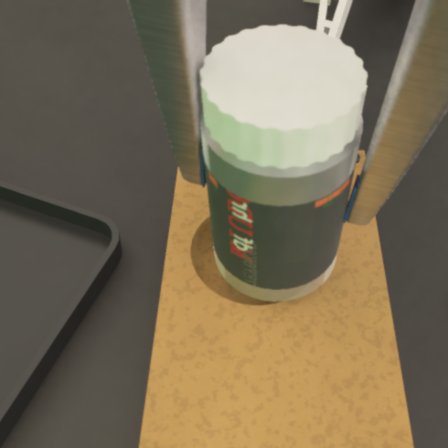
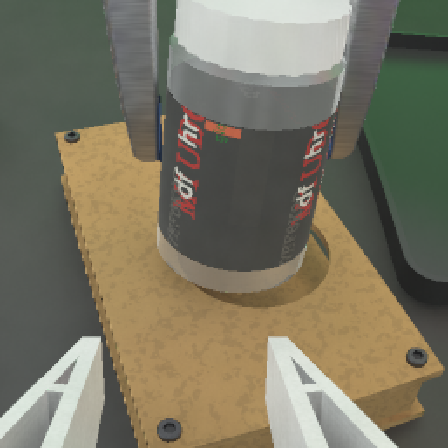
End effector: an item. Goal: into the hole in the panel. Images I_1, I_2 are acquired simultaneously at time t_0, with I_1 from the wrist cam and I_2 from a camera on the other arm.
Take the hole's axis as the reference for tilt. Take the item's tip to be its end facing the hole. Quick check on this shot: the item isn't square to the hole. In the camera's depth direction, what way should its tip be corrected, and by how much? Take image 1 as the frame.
Toward the camera, 2.9°
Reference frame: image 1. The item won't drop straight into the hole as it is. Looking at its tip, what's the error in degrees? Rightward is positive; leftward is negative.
+4.5°
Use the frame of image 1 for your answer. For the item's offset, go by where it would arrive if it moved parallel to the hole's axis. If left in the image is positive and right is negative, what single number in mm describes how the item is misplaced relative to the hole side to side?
-7.2 mm
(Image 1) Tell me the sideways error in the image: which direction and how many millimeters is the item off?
Right, 7.2 mm
